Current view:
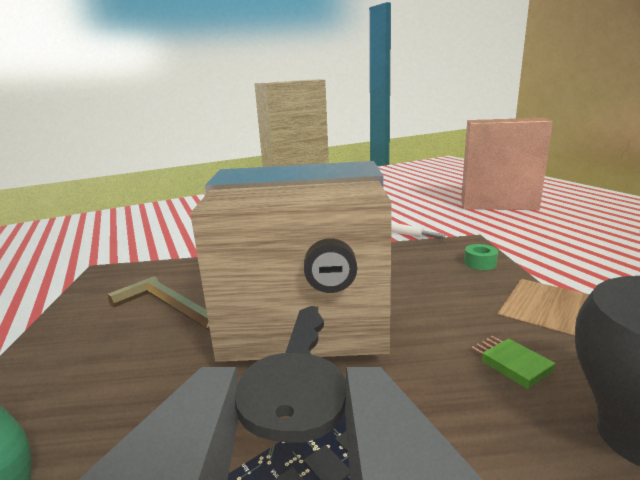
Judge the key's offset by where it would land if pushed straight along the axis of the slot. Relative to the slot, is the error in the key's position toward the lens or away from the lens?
Toward the lens
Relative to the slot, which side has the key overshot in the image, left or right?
Left
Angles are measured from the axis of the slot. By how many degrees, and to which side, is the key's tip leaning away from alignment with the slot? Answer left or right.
8 degrees, right
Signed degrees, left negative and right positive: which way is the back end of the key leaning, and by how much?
-8°
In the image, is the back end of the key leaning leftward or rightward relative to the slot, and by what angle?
Leftward, 8°
